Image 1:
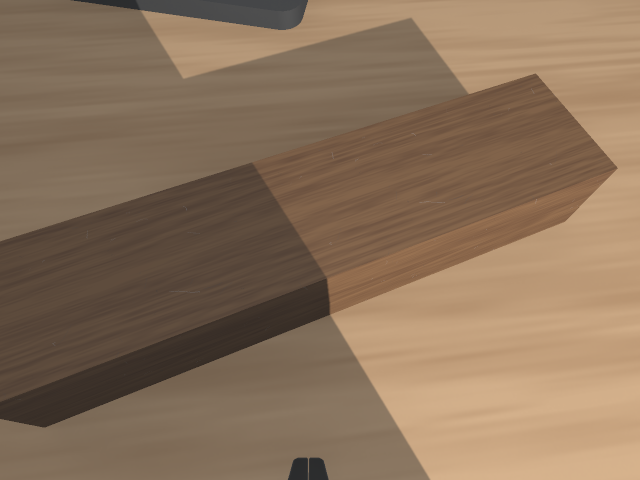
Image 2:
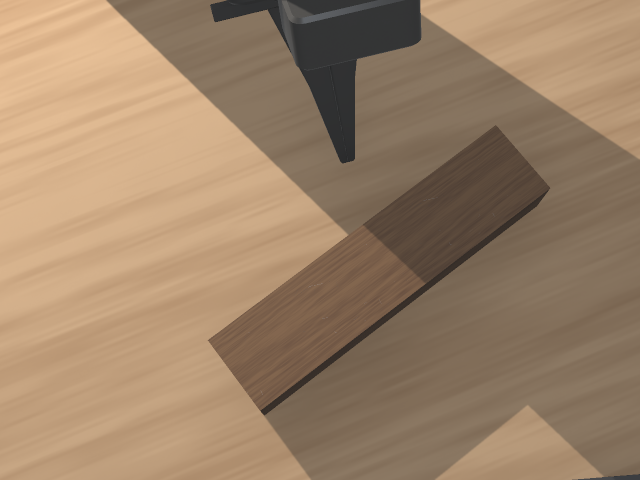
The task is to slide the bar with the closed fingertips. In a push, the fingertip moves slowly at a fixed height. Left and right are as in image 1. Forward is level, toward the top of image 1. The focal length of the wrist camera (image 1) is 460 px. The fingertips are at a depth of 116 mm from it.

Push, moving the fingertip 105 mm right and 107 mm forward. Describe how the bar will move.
It slides, and turns counterclockwise by about 5° (seen from above).

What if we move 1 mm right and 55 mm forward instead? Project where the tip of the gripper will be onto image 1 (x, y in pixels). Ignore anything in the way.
(312, 265)
